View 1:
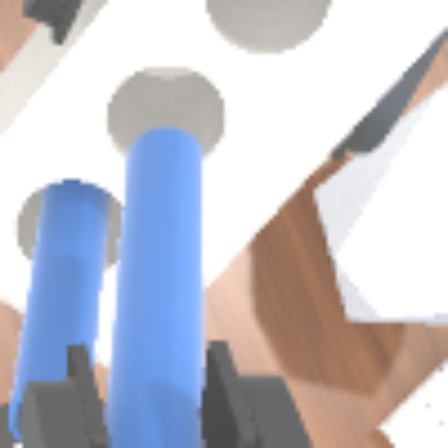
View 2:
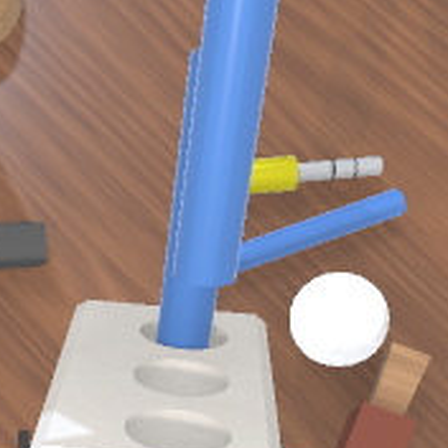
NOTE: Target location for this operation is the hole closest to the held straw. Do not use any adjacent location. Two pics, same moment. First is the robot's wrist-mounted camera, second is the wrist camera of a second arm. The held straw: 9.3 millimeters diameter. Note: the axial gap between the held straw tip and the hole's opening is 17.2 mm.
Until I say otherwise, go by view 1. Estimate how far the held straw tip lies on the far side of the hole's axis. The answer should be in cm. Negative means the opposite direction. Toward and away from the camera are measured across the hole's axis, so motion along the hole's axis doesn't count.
-0.2
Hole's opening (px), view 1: (165, 119)
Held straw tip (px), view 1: (165, 162)
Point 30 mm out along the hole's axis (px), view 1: (160, 231)
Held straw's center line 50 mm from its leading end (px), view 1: (155, 389)
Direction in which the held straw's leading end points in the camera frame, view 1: [0.16, -0.57, 0.81]
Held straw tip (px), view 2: (203, 276)
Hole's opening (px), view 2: (181, 377)
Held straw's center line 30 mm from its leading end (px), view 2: (233, 60)
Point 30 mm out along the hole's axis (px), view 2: (207, 185)
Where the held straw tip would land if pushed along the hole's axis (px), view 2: (188, 383)
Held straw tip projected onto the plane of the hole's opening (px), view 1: (167, 101)

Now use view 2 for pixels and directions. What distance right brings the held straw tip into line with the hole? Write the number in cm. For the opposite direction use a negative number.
-0.1

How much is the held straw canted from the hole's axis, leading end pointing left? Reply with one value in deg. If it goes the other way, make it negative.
0
